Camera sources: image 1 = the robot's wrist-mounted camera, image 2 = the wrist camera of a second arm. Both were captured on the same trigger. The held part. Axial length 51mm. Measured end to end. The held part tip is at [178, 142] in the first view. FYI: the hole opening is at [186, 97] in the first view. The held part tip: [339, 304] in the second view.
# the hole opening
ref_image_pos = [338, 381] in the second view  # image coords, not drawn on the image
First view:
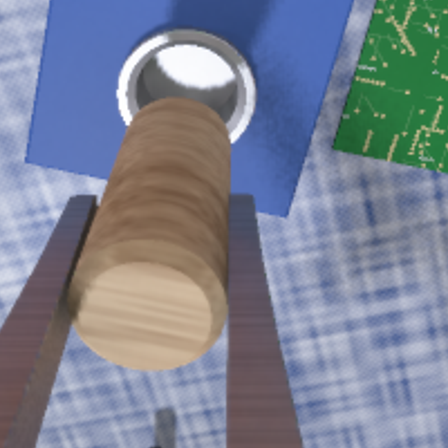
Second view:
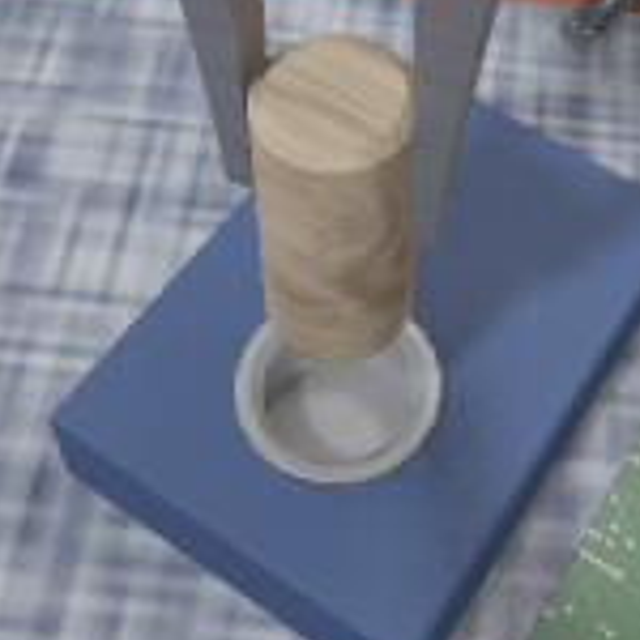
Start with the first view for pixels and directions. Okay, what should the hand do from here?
It's lined up and straight, so guide it straight in.
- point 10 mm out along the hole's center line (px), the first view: [183, 114]
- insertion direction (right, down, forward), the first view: [0.01, -0.32, 0.95]
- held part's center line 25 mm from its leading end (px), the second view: [337, 210]
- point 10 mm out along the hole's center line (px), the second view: [338, 351]
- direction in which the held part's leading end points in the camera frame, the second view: [-0.04, 0.67, 0.74]
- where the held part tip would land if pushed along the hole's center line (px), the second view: [339, 380]
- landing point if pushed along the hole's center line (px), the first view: [186, 96]

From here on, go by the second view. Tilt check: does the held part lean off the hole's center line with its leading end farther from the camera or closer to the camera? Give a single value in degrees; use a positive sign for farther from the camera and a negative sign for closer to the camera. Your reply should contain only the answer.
0
